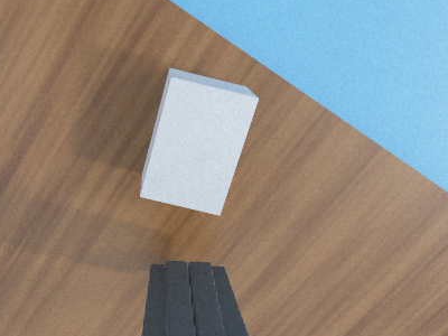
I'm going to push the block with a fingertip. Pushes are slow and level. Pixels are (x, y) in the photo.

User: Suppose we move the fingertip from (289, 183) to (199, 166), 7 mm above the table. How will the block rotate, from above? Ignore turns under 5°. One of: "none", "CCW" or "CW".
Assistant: CW

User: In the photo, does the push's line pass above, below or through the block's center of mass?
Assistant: Below it

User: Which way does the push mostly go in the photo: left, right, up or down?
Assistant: left
